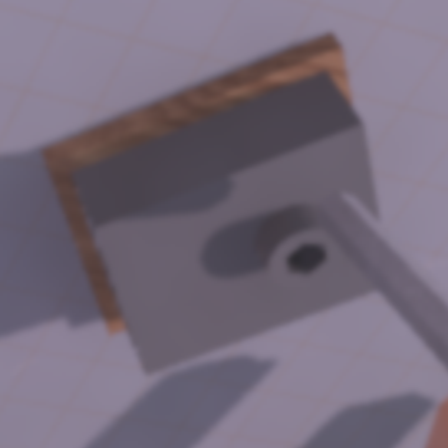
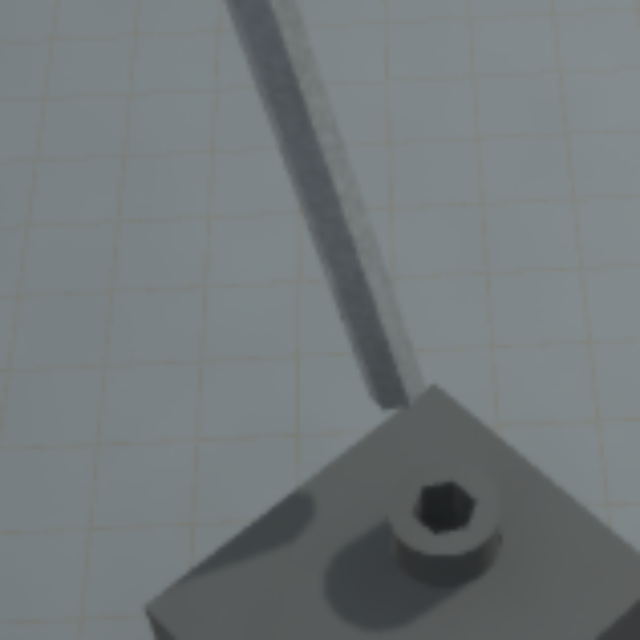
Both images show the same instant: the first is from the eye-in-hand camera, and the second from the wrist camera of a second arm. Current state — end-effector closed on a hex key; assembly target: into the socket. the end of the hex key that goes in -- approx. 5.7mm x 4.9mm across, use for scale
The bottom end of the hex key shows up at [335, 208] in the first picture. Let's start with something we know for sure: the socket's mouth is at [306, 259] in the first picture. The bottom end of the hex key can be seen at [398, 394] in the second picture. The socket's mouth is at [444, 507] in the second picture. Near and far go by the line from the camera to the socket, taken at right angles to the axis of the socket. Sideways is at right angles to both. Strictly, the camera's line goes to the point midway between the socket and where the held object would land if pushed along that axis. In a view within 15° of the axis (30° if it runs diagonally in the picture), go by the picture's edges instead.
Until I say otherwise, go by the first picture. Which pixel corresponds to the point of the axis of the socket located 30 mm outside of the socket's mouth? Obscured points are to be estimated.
[391, 405]
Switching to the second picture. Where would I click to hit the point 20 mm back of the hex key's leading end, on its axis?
[339, 226]
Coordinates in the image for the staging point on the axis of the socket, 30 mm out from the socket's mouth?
[434, 304]
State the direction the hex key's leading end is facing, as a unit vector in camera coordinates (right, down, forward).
[0.26, 0.71, 0.65]
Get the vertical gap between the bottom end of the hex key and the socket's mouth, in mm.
3.7
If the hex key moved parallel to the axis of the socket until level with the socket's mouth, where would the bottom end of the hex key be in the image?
[400, 416]
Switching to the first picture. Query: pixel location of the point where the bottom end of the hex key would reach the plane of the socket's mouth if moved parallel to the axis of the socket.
[325, 192]
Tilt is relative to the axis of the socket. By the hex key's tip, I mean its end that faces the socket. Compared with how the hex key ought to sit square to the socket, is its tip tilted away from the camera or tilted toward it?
Away from the camera
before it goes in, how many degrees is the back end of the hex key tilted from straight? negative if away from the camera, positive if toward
+19°
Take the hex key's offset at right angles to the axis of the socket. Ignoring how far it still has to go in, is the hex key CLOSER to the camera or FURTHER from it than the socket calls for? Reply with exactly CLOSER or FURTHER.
CLOSER
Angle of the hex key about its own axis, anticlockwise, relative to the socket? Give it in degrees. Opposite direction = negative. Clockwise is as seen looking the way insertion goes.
-14
